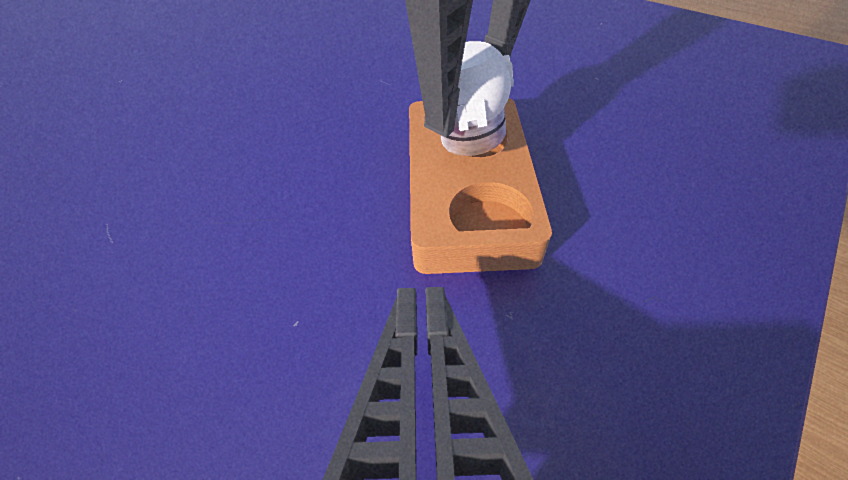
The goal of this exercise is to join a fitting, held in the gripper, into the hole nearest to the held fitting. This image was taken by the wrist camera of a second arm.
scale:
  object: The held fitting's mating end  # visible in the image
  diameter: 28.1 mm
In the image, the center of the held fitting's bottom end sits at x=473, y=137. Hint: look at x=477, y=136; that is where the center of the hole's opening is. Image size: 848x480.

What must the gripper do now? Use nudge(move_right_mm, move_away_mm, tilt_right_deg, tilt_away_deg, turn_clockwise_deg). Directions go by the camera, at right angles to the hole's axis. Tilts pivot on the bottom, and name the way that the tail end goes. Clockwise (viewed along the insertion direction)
nudge(1.7, 16.2, 11, -5, 0)
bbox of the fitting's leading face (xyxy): [443, 120, 504, 155]
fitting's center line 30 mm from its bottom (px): x=464, y=71
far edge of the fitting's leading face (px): x=475, y=121
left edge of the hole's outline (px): x=448, y=134
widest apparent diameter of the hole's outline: 60 px
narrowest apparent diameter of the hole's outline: 37 px
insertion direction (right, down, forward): [0.04, 0.62, 0.79]
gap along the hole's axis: 11.7 mm
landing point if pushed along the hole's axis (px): x=472, y=158
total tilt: 11.5°
